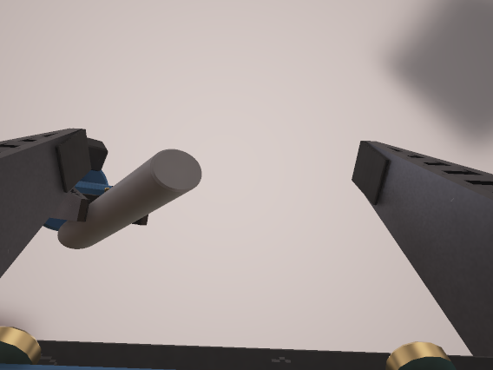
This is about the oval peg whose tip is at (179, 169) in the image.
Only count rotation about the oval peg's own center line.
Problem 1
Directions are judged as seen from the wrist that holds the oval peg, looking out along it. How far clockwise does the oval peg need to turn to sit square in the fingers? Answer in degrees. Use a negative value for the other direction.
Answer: -19

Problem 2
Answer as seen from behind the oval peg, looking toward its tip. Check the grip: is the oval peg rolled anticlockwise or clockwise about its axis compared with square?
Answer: clockwise
